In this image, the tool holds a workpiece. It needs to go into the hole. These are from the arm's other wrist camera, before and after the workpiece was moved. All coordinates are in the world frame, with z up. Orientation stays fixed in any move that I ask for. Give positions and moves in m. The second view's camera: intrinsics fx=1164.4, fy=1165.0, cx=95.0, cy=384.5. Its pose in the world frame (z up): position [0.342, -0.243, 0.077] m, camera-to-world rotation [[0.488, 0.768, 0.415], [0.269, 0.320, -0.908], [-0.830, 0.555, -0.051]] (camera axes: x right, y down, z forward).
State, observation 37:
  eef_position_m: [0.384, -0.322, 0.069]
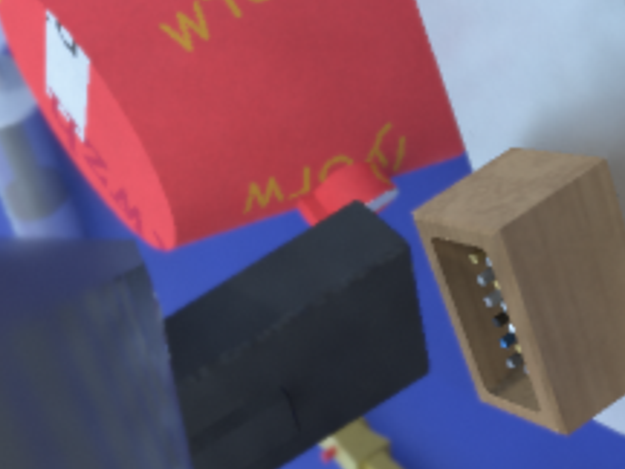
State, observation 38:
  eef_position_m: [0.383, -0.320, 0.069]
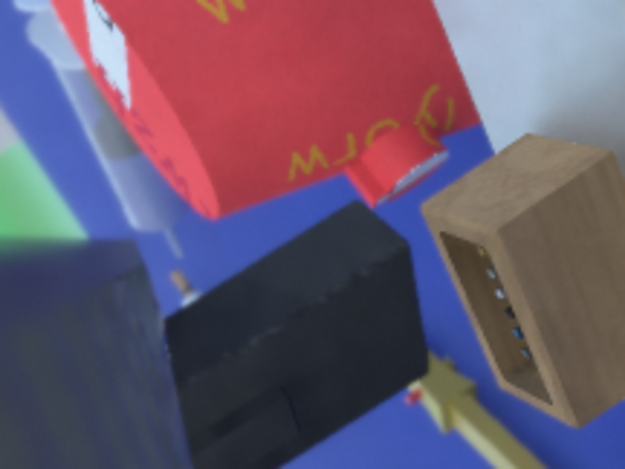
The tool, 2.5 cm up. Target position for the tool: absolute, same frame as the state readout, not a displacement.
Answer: [0.383, -0.320, 0.094]
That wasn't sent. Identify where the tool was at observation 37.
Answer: [0.384, -0.322, 0.069]
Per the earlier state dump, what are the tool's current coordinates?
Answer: [0.383, -0.320, 0.069]
